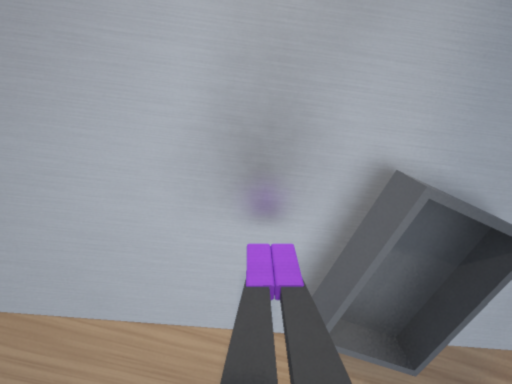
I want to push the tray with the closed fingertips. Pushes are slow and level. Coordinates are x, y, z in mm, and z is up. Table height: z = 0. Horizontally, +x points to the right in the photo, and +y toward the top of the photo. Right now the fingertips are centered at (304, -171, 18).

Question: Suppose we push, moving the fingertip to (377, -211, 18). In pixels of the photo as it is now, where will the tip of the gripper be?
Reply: (405, 312)

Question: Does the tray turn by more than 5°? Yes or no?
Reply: Yes
